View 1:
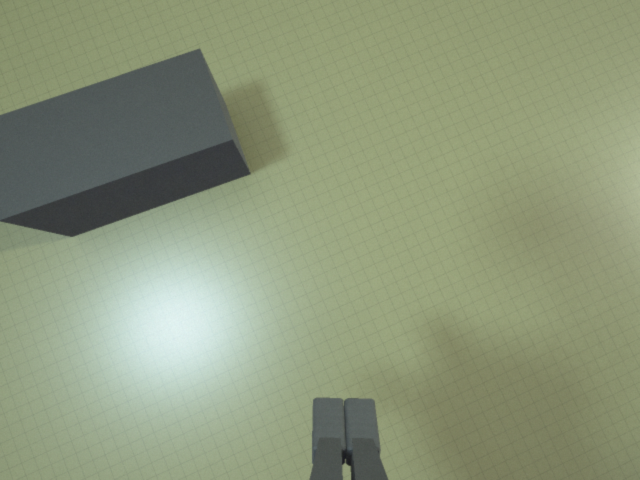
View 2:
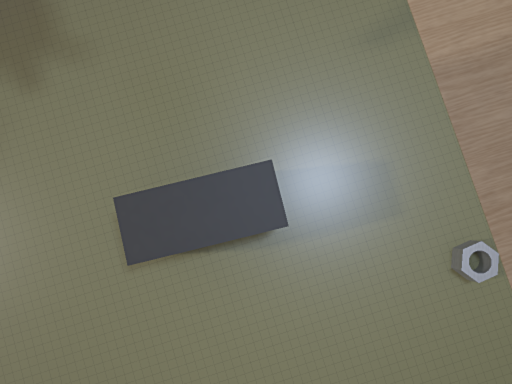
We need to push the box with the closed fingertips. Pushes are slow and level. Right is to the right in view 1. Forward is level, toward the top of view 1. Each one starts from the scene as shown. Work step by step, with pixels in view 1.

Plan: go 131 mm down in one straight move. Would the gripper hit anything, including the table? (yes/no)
Path of the gripper's tip: (343, 406) to (328, 349)
Height above the table: 154 mm to 23 mm
Nothing is in the way.
Answer: no

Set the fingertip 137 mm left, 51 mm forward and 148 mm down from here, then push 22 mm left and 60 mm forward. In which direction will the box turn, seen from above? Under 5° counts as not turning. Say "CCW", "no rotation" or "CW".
Center of mass: (129, 153)
Path: (109, 263) to (79, 170)
Looking along the push, its line passes 42 mm left of the center of mass.
Pushing on the left turns it clockwise.
Answer: CW
